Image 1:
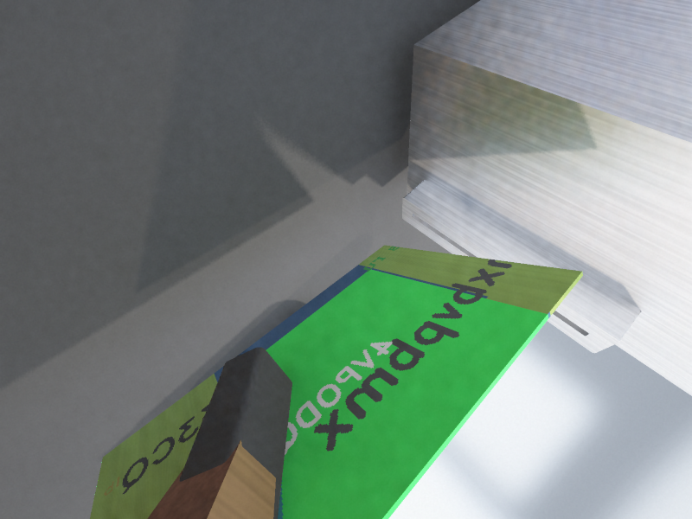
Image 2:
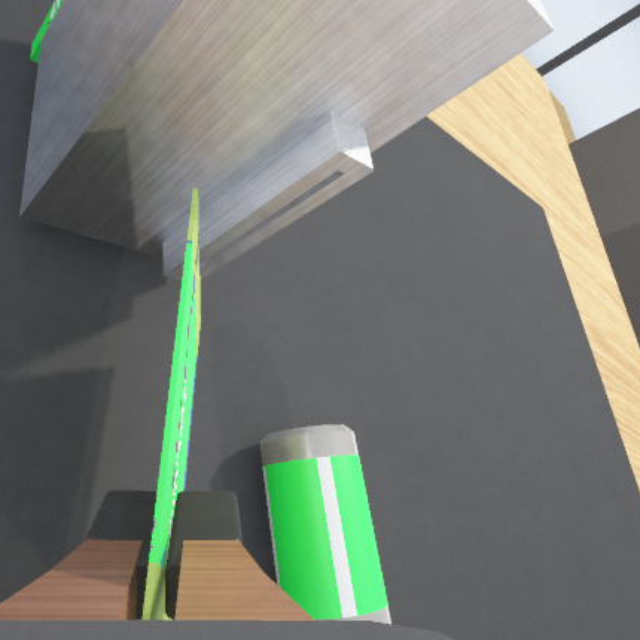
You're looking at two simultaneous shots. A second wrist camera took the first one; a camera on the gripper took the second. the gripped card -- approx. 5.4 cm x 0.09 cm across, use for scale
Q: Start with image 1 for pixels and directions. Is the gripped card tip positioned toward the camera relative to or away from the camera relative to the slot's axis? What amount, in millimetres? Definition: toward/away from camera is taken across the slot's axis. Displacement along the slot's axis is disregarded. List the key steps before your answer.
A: Image 1: tip at [454, 255], slot at [487, 266]
Image 2: tip at [197, 266], slot at [252, 231]
Let g be the gap along the axis, d the offset away from image 1's camera, and s the offset to the right in image 1
s ≈ -7.8 mm
In image 1 it looks 2.8 mm out along the axis: 0.85 g + 0.53 d + 0.03 s = 2.8
In image 2 it looks -13.0 mm across the axis (right is positive): 0.58 d + 0.82 s = -13.0
Solving: g = 10.7 mm, d = -11.4 mm
Final answer: toward, 11.4 mm
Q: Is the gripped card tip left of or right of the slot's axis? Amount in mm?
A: left, 7.8 mm
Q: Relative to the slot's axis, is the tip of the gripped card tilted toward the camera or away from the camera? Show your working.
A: If it were straight, the gripped card would be seen about 60° from end-on
It's seen about 52° from end-on
Its back end leans 60 - 52 = 8° toward the camera, so its tip points away from the camera
Final answer: away
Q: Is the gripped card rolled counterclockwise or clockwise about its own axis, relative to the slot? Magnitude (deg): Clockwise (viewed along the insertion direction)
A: counterclockwise, 36°
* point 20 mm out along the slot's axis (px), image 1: [440, 314]
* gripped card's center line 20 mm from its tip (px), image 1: [399, 304]
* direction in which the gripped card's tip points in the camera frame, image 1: [0.75, -0.54, 0.38]
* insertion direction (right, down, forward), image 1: [0.73, -0.63, 0.26]
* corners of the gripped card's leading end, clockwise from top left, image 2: [193, 192], [198, 193], [200, 317], [197, 317]
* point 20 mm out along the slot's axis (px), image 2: [259, 308]
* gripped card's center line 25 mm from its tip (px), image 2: [186, 372]
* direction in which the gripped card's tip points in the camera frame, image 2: [0.07, -0.86, 0.51]
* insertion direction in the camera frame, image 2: [-0.06, -0.90, 0.43]
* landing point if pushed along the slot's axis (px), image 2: [195, 226]
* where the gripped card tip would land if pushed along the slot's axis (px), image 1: [481, 229]
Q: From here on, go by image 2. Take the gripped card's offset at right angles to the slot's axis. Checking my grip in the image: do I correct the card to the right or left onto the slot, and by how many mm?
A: Right, 13.2 mm
